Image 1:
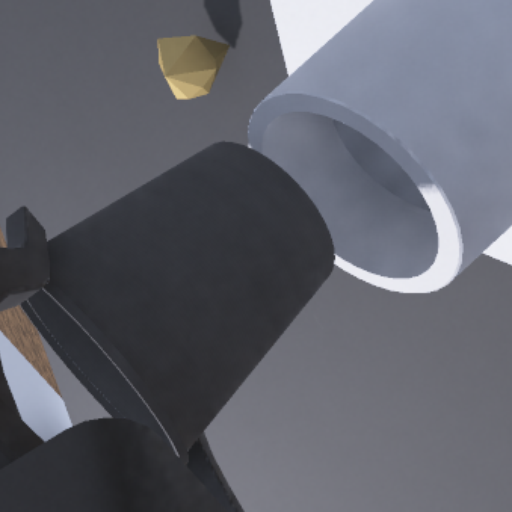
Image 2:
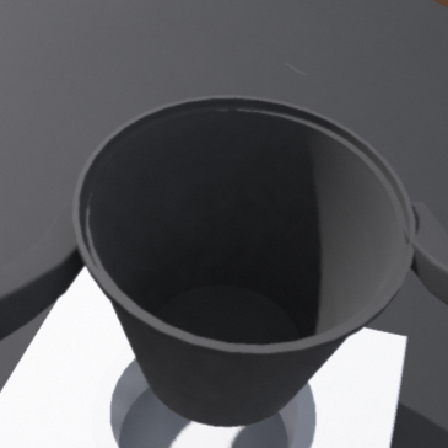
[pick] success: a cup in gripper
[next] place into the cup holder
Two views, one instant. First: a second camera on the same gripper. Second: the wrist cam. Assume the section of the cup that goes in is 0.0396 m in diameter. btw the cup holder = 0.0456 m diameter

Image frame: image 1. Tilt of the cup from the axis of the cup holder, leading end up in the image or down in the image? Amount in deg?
down, 1°

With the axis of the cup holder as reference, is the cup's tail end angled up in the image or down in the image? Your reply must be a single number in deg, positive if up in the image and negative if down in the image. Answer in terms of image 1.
1

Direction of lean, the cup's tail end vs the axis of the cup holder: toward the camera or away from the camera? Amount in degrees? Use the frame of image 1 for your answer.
toward, 3°

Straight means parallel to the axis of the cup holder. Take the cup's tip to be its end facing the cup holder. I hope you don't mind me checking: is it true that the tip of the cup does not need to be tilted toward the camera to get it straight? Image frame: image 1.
No

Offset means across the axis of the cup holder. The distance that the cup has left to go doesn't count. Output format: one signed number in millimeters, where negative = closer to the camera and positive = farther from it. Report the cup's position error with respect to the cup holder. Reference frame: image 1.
5.9

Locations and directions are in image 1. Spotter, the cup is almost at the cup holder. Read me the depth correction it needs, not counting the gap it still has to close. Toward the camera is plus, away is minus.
+5.9 mm
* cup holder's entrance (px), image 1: [342, 199]
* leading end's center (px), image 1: [262, 215]
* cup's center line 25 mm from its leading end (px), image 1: [180, 286]
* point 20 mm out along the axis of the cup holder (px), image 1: [274, 260]
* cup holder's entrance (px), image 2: [203, 409]
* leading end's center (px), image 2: [223, 351]
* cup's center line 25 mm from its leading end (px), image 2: [233, 292]
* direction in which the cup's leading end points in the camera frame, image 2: [-0.09, 0.80, 0.59]
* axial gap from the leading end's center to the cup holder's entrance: 12.3 mm
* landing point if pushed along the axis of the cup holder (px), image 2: [222, 375]
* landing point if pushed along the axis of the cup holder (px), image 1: [302, 179]

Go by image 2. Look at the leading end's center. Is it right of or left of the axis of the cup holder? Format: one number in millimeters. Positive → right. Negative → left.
4.3

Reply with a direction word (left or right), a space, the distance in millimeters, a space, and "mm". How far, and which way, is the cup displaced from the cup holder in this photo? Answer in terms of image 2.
right 4.3 mm
